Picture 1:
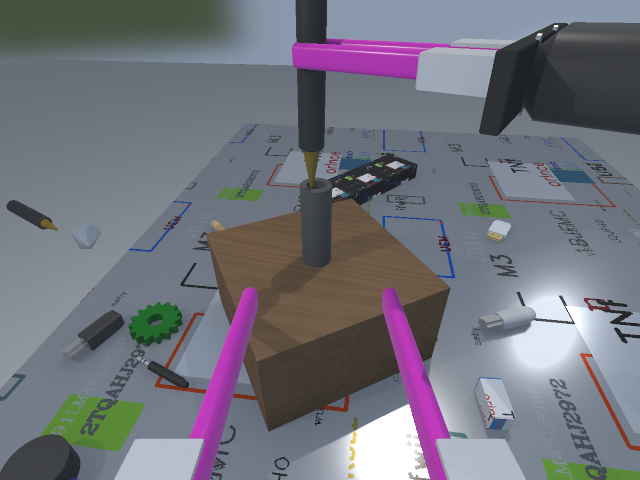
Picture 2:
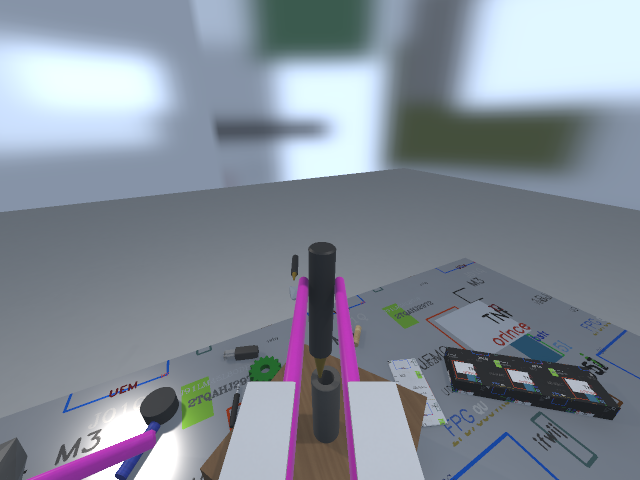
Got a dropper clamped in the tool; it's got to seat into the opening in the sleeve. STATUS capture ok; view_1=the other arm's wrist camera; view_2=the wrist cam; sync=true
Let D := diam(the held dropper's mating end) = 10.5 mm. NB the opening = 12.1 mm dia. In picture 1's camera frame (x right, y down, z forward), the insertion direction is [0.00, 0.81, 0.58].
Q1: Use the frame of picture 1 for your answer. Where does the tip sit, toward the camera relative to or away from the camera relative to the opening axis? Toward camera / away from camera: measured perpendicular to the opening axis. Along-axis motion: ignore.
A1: Toward
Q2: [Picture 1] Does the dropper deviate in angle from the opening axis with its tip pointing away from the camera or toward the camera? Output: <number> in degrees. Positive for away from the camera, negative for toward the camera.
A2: -1.3
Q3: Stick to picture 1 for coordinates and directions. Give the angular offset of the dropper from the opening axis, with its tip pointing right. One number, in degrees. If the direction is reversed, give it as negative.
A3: -0.9
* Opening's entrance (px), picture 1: [315, 184]
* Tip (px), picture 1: [311, 186]
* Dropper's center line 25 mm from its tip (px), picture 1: [311, 148]
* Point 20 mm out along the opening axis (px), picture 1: [315, 155]
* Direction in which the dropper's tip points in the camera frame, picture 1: [-0.01, 0.83, 0.56]
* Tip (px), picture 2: [319, 376]
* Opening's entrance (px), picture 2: [325, 377]
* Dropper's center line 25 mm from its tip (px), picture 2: [320, 350]
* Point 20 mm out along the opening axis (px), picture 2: [325, 357]
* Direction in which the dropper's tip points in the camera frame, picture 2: [-0.02, 0.91, 0.42]
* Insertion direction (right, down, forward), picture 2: [0.01, 0.91, 0.42]
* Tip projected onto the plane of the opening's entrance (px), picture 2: [319, 376]
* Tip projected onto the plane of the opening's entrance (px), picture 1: [311, 187]
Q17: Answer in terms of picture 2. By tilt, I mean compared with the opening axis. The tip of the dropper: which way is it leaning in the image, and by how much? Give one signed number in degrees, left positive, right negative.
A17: 1.6°
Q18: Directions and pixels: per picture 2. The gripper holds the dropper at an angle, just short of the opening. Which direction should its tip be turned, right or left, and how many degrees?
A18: Right, 1.6 degrees
